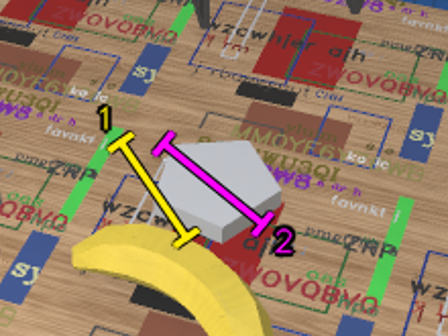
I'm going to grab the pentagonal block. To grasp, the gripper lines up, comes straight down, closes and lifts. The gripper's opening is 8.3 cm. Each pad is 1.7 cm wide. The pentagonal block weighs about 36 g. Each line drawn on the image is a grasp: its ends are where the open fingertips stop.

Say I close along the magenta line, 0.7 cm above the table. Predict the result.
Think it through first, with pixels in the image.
Open fingertips: [163, 143] and [262, 224]
Way in: clear.
The fingers overlap it by 0.6 cm from their tips.
Width at the pads: 6.5 cm
Once gripped, the pads press on it head-on.
Weight: about 36 g
Center of mass: [215, 187], 0.3 cm horizontally from the middle of where it's gripped
The pads can hold that.
Answer: It's held firmly, and lifts cleanly.
